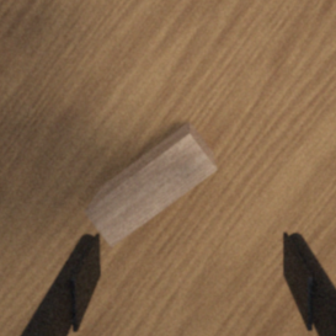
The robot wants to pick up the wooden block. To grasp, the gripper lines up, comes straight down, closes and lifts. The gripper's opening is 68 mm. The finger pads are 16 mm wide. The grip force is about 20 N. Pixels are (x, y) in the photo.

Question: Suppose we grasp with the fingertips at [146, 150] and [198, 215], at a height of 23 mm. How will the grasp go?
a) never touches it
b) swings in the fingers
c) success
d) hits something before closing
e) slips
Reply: c
